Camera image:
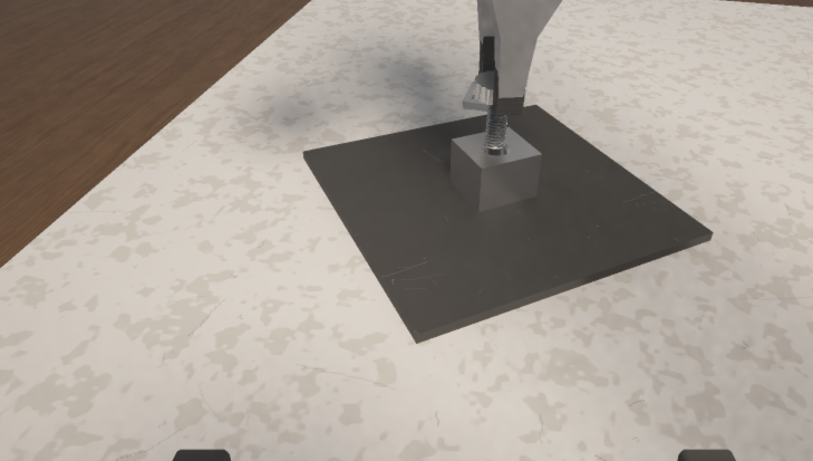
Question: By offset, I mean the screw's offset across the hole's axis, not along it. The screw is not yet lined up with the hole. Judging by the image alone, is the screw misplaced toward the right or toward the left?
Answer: Toward the left
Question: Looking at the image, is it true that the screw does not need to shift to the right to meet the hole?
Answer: No
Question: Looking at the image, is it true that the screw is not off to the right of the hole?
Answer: Yes
